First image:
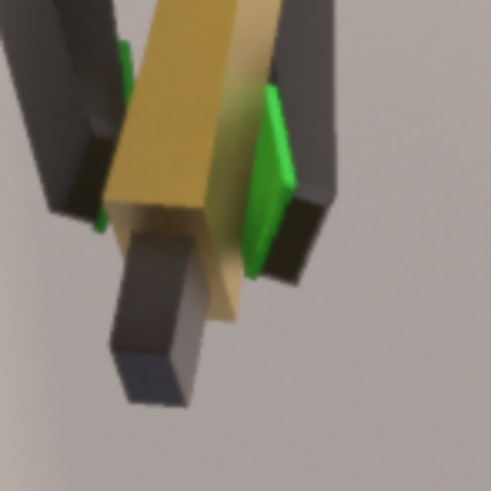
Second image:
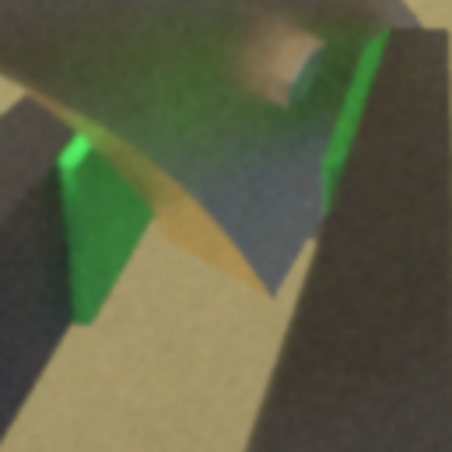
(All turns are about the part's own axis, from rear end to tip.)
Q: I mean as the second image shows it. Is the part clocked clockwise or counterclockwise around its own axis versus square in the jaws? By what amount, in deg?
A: Clockwise, 27°
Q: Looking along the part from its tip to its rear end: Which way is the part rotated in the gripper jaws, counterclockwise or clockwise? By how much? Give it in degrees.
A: Counterclockwise, 27°
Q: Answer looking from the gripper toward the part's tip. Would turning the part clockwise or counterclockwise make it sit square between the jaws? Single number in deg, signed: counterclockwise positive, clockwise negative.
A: 27
